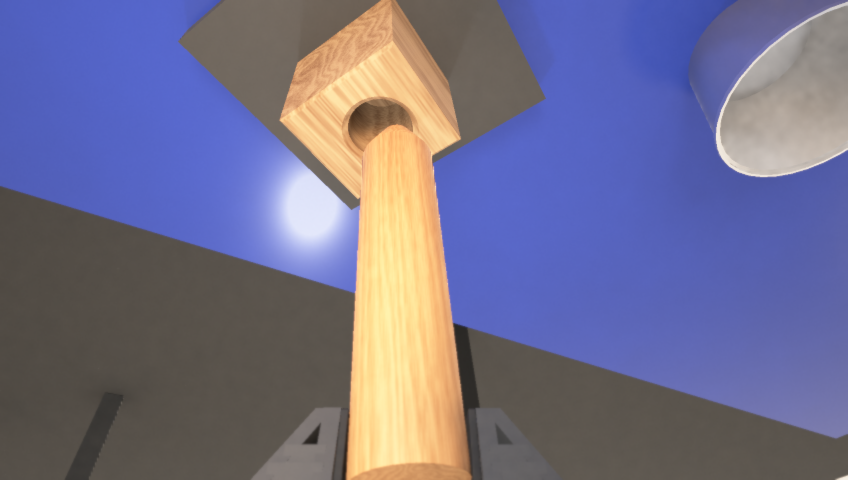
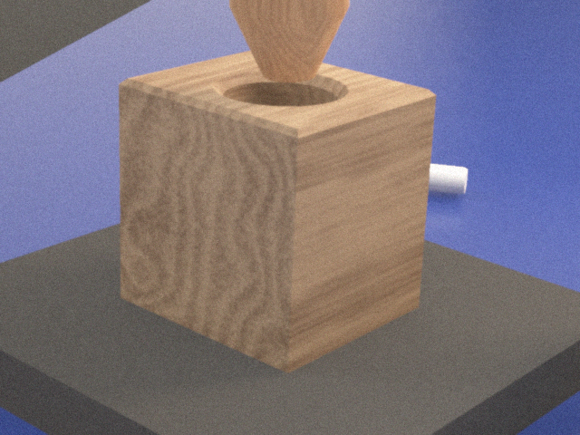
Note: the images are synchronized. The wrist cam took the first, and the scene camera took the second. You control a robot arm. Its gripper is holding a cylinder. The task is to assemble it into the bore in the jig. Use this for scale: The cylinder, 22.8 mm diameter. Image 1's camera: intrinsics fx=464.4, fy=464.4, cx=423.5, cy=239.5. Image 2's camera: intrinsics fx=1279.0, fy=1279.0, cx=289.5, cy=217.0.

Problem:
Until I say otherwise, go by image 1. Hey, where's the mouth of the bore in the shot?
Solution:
[380, 132]
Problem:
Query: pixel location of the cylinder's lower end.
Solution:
[396, 137]
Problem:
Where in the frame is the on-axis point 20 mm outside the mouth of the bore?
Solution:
[380, 165]
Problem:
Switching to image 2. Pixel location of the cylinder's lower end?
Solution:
[289, 75]
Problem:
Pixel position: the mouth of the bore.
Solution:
[280, 87]
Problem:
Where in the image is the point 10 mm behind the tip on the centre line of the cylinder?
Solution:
[289, 24]
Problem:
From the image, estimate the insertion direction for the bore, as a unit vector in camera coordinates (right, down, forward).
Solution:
[-0.04, 0.93, 0.36]
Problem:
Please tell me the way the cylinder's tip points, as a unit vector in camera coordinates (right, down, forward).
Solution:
[0.00, 0.93, 0.37]
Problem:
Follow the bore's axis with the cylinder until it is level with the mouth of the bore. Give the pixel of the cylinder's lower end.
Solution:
[288, 95]
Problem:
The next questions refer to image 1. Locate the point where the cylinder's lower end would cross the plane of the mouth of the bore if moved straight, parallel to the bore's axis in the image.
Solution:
[396, 131]
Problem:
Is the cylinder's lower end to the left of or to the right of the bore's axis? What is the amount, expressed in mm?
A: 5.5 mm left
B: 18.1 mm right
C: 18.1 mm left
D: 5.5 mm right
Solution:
D
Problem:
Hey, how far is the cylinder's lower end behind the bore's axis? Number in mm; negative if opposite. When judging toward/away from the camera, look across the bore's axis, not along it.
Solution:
-0.2
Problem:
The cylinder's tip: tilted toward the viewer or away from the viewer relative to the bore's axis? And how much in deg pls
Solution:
2° toward
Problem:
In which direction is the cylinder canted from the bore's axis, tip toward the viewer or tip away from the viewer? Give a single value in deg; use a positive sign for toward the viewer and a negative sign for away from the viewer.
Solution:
2
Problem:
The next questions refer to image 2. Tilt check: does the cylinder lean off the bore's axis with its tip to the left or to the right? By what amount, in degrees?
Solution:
2° right
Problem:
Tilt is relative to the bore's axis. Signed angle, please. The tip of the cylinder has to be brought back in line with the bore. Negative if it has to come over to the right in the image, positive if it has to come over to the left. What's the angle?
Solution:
2°
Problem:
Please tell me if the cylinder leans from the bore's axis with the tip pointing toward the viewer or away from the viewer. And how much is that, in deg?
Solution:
1° away
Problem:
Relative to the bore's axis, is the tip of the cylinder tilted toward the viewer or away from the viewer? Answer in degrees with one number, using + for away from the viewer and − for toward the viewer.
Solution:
1
